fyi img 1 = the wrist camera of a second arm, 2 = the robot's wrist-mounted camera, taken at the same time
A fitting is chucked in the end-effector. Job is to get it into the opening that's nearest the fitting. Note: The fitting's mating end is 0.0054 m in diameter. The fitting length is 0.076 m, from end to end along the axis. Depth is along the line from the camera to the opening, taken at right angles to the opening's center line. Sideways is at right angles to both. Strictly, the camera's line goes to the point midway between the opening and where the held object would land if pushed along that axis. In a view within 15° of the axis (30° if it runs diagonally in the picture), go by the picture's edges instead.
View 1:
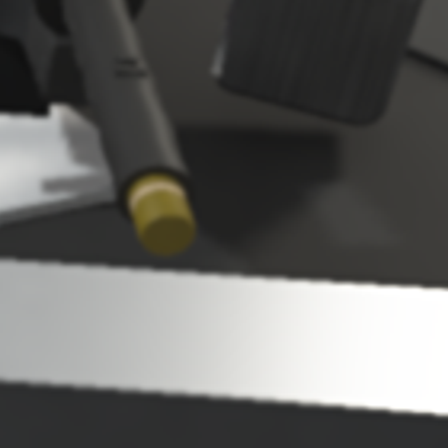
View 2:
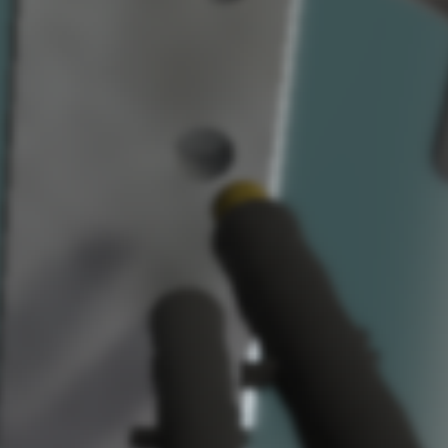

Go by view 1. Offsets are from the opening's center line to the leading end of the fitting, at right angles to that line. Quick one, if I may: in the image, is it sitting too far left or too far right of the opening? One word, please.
right

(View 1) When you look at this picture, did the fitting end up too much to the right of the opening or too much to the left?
right

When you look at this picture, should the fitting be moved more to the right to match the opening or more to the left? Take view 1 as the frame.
left

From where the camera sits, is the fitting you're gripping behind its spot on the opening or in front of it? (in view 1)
In front

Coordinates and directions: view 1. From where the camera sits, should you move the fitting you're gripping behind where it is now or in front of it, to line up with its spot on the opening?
Behind

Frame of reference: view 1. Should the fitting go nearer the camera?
No

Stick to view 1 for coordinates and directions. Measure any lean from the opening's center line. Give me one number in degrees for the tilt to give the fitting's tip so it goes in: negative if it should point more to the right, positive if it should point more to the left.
-4°

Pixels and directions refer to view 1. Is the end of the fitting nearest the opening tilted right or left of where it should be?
left

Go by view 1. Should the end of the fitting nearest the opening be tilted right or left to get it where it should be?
right

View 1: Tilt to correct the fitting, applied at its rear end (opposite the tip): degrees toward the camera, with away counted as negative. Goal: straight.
-8°

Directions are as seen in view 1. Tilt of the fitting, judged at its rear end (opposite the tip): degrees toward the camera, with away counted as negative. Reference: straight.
8°
